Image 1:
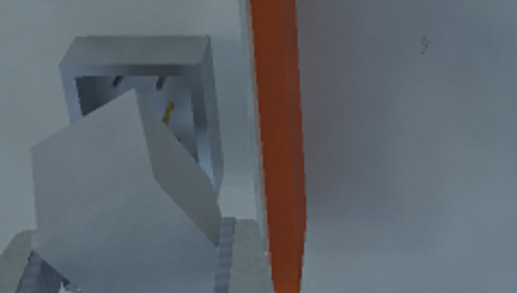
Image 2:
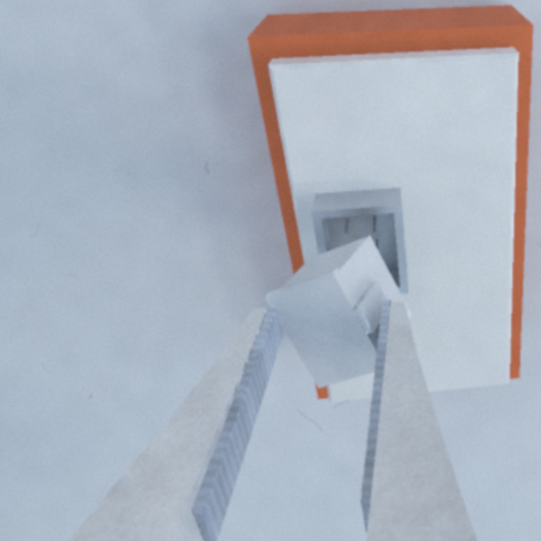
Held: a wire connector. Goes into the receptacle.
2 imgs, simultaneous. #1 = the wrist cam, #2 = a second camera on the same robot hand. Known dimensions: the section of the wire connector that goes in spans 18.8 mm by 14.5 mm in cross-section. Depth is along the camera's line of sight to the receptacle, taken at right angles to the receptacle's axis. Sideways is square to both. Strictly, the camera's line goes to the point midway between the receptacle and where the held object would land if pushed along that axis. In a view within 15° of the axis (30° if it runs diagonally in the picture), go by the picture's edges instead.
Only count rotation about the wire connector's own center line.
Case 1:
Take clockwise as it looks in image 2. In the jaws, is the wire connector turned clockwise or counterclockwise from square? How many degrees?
24° counterclockwise
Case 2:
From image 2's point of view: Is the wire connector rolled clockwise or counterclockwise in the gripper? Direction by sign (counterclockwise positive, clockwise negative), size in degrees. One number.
24
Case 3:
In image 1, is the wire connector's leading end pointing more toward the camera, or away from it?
away
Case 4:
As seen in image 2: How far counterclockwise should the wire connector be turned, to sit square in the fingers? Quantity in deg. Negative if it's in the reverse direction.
-24
